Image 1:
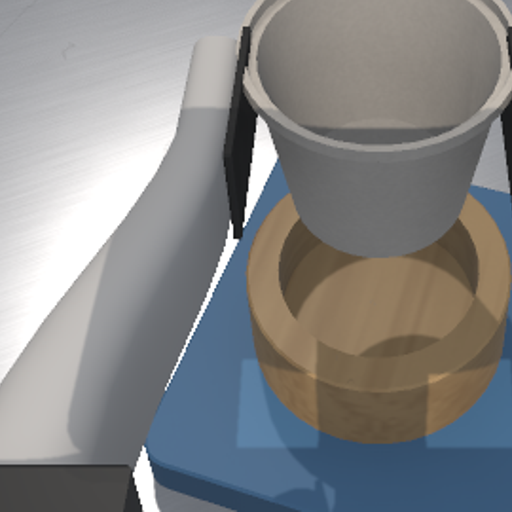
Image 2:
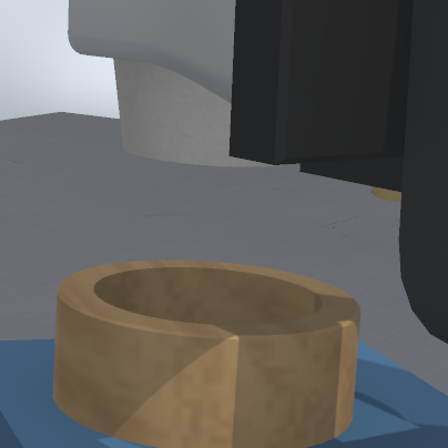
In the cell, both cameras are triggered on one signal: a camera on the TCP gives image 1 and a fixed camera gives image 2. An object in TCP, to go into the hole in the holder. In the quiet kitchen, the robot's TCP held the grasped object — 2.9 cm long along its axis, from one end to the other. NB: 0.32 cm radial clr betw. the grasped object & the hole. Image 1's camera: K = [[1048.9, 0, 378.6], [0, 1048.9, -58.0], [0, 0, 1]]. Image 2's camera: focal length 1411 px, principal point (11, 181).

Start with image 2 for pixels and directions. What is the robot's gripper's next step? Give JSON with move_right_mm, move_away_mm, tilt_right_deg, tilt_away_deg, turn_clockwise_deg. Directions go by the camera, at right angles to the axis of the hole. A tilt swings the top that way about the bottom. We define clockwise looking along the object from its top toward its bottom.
{"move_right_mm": -0.1, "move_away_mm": 0.1, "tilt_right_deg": 0, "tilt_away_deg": 0, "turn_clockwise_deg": 0}
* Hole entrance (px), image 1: (378, 264)
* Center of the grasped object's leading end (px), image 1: (378, 183)
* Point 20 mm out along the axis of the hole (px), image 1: (378, 185)
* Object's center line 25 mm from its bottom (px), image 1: (379, 64)
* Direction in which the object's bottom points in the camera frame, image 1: [0.00, 0.78, 0.62]
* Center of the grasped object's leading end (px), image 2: (216, 151)
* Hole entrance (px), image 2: (206, 293)
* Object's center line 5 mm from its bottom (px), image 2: (218, 116)
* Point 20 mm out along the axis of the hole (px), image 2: (215, 156)
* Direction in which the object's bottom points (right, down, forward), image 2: [-0.03, 0.98, 0.17]
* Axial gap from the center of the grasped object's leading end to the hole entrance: 20.7 mm
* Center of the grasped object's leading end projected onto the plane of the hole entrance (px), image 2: (207, 294)
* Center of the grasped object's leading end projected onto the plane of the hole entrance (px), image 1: (378, 265)
